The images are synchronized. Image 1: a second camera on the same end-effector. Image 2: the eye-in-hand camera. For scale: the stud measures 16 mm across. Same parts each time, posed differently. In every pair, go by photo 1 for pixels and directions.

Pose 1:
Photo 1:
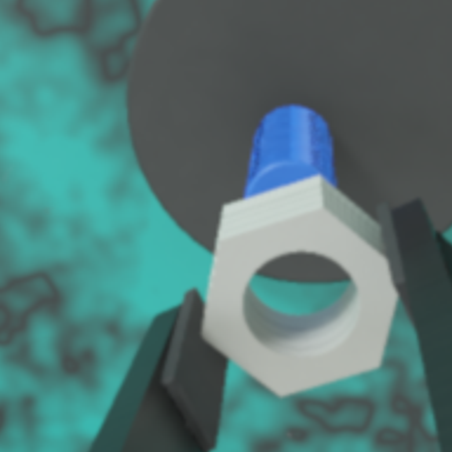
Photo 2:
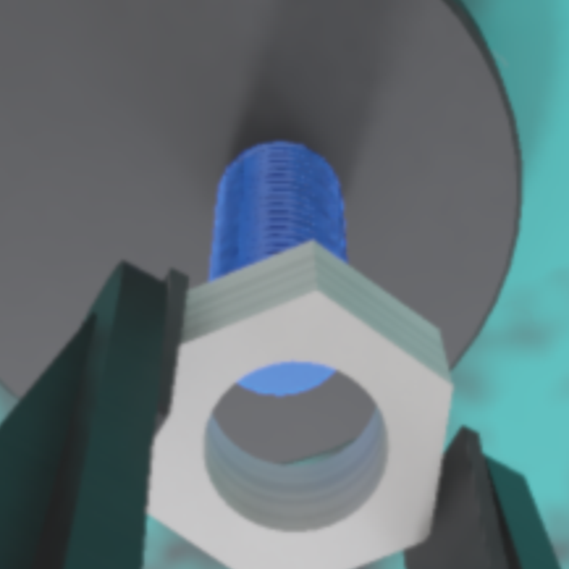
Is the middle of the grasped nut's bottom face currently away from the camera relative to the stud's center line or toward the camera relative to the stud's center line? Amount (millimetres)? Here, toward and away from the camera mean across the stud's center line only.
Away, 3 mm
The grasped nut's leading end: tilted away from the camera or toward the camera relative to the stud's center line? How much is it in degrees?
Toward, 2°
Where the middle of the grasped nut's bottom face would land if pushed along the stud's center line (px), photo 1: x=299, y=221
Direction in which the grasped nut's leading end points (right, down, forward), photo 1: [-0.02, -0.38, 0.93]
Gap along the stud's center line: 20 mm

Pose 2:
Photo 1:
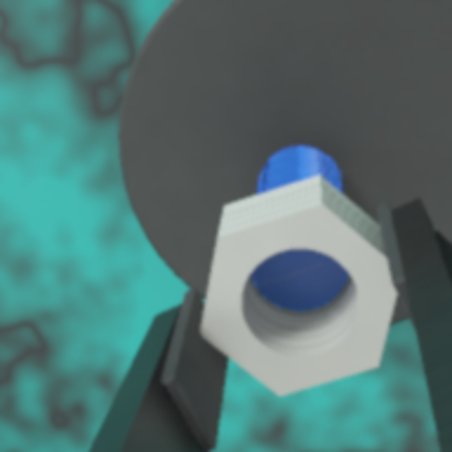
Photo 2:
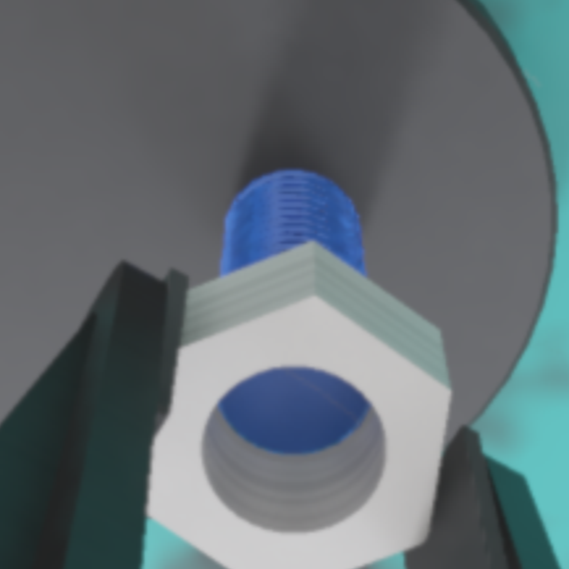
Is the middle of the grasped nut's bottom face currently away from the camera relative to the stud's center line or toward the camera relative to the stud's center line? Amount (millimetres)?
0 mm
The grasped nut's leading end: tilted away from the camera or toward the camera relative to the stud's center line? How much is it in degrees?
0°
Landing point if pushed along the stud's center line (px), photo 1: x=300, y=266
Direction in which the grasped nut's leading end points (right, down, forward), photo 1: [0.00, -0.35, 0.94]
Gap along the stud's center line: 0 mm
